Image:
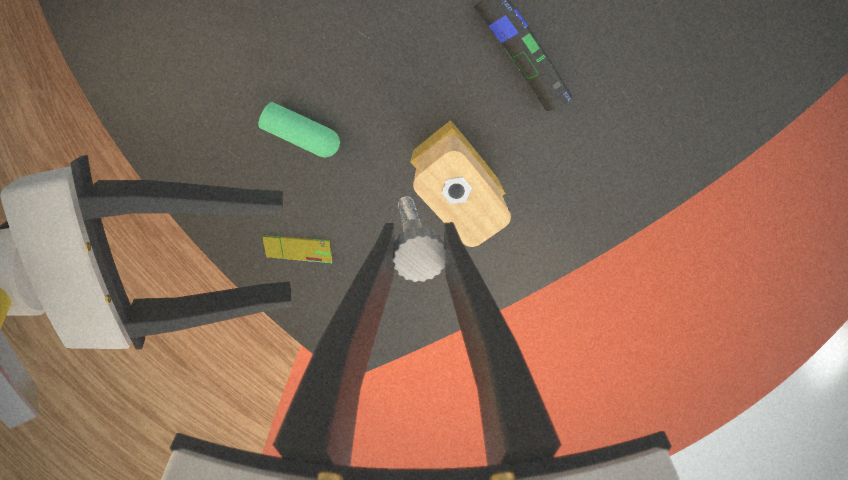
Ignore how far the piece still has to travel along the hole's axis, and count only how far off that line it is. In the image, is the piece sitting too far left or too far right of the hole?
Left

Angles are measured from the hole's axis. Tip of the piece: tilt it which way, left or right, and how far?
11° to the right

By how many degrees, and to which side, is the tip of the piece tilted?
11° to the left

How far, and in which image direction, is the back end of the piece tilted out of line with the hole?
11° to the right
